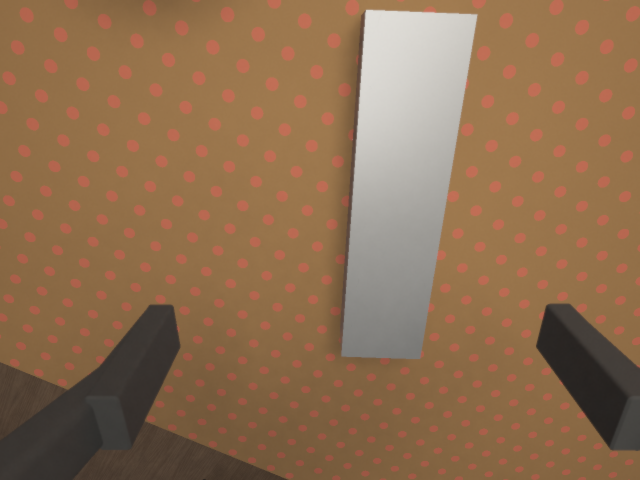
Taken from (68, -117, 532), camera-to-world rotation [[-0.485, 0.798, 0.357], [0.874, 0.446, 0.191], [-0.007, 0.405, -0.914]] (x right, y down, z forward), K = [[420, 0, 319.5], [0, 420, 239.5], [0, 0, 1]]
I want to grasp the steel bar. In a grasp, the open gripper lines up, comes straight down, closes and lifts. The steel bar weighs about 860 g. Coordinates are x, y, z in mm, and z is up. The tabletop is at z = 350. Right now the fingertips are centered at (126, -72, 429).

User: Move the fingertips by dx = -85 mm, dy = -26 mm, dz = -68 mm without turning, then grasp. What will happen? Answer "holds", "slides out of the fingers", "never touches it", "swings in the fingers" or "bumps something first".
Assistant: swings in the fingers

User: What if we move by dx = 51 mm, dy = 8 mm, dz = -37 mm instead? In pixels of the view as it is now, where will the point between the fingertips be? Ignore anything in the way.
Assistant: (305, 368)

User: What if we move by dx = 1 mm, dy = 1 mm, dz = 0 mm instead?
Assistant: (360, 329)

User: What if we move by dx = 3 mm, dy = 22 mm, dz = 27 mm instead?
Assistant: (434, 436)

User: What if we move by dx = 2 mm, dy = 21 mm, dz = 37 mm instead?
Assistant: (447, 470)
